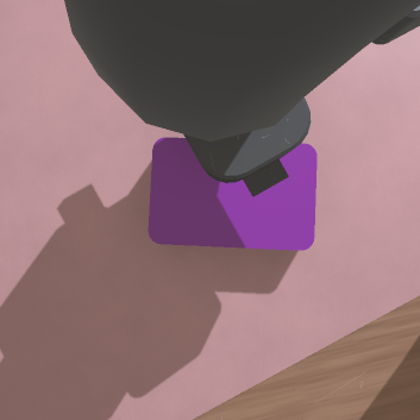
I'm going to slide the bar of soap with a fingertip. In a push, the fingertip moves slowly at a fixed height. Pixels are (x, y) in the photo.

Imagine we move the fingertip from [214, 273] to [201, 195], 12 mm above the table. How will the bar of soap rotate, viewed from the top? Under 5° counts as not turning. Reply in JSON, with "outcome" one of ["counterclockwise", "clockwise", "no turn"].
{"outcome": "clockwise"}

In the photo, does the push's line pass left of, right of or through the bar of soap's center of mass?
Left of it

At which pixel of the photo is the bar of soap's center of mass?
[232, 193]

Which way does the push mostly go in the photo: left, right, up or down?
up
